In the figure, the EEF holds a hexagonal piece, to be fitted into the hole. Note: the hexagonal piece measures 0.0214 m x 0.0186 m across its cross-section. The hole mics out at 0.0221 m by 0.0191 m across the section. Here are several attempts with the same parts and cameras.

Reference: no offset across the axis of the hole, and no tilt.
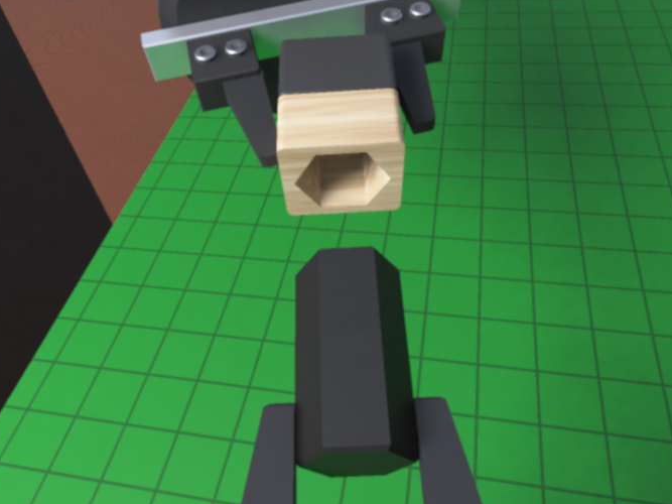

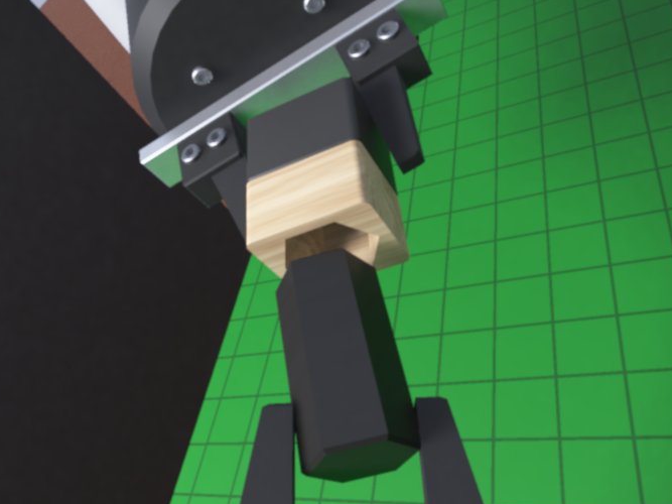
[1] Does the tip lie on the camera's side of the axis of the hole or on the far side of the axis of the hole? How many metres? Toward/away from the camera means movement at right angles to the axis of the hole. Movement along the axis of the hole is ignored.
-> 0.0024 m to the far side

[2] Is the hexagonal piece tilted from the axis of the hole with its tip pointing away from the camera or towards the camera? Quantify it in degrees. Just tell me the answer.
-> 3° away

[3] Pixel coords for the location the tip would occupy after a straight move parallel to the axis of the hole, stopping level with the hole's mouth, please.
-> (323, 259)

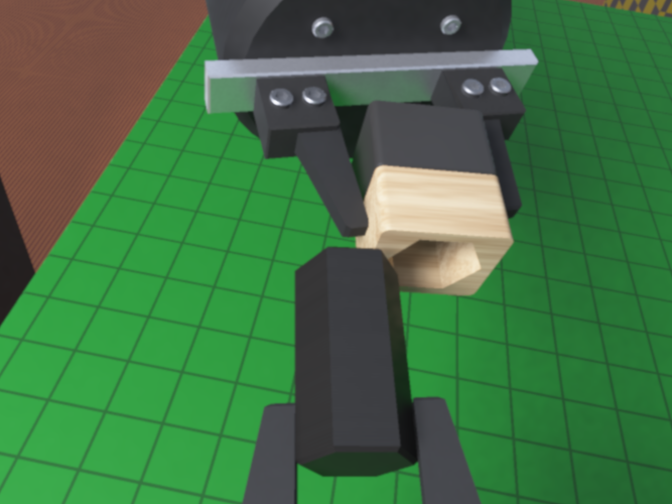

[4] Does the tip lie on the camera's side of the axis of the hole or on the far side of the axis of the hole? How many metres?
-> 0.0061 m to the camera's side

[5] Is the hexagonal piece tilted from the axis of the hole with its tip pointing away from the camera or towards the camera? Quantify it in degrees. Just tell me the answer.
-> 0°

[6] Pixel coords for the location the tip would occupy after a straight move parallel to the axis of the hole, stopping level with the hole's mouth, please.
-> (346, 258)
